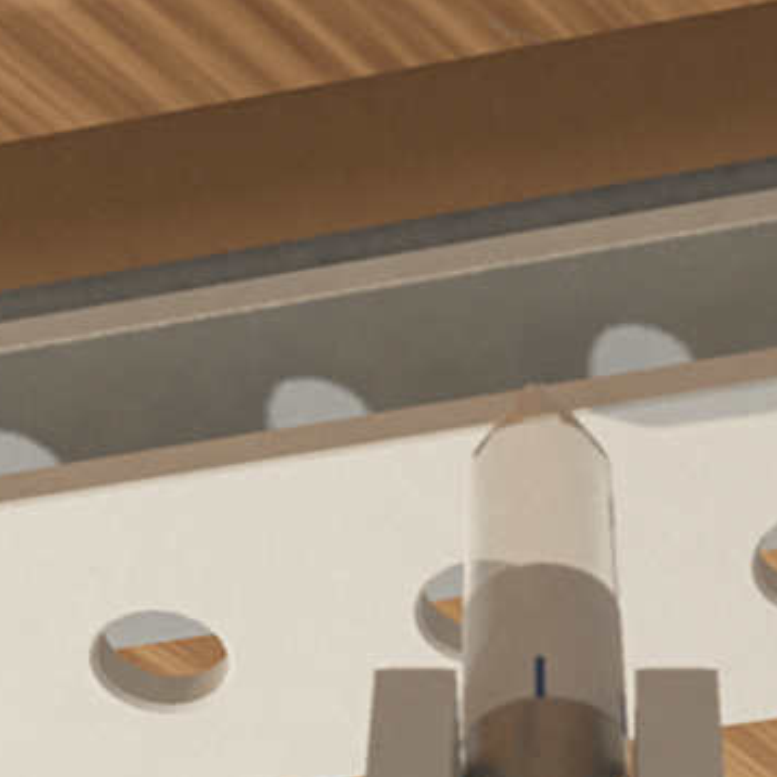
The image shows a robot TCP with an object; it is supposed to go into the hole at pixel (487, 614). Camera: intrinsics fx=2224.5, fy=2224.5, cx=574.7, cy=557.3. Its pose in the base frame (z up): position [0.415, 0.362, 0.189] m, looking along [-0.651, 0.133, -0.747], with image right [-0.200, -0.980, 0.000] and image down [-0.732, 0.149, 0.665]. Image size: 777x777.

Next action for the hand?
Move the object 4 mm to the left and 26 mm further from the camera. Then guide it straight in.
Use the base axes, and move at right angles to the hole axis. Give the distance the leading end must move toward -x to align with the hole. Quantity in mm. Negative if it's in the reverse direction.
25
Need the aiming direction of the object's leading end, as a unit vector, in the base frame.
[0.01, 0.03, -1.00]
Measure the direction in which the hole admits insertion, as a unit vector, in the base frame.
[0.00, 0.00, -1.00]
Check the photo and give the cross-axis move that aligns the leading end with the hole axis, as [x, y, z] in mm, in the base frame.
[-24.5, 10.0, 0.0]
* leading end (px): [537, 396]
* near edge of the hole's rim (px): [489, 563]
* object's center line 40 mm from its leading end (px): [545, 744]
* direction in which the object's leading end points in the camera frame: [-0.03, -0.67, 0.74]
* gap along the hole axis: 1 mm
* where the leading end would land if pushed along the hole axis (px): [537, 389]
